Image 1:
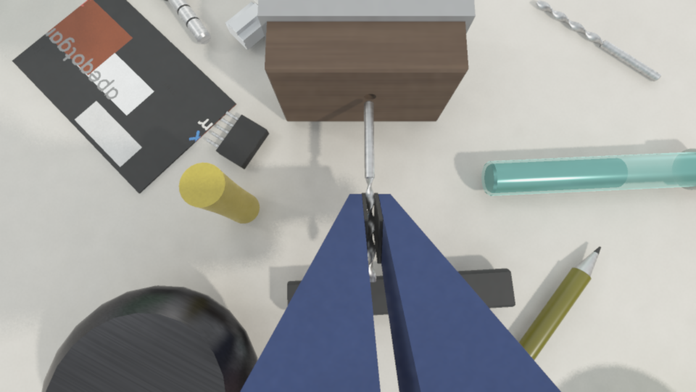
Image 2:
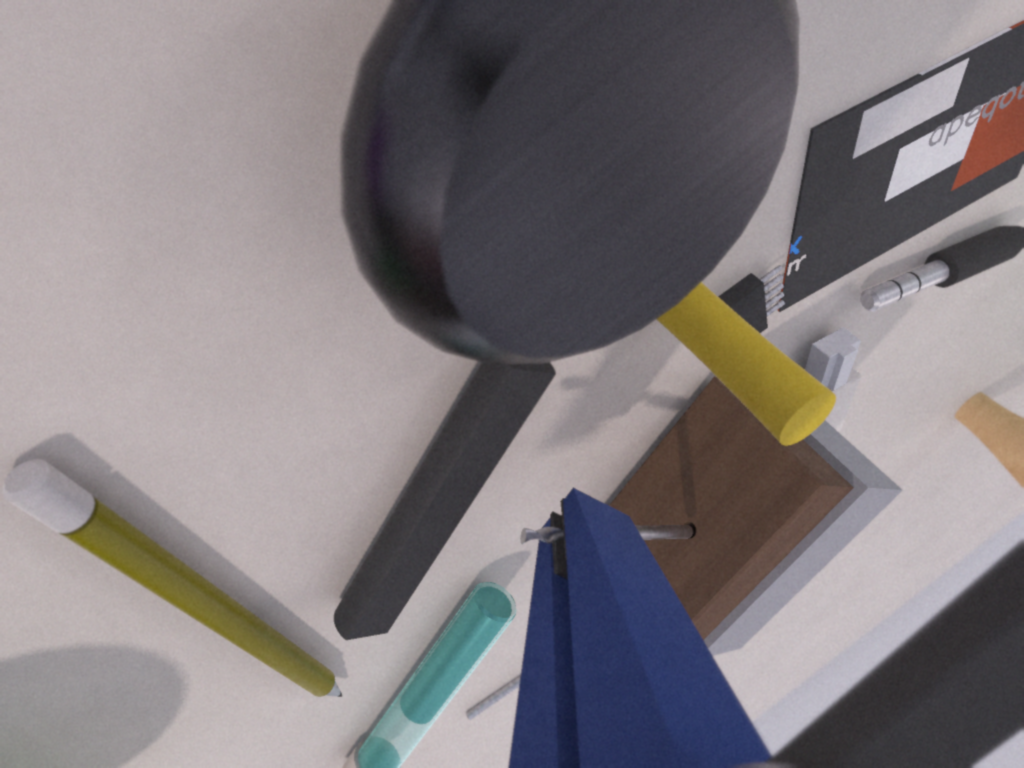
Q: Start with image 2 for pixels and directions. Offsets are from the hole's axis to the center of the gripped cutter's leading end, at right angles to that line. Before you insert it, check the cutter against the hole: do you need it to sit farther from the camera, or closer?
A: Farther

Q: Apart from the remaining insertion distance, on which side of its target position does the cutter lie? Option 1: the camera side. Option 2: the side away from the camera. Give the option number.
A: 1
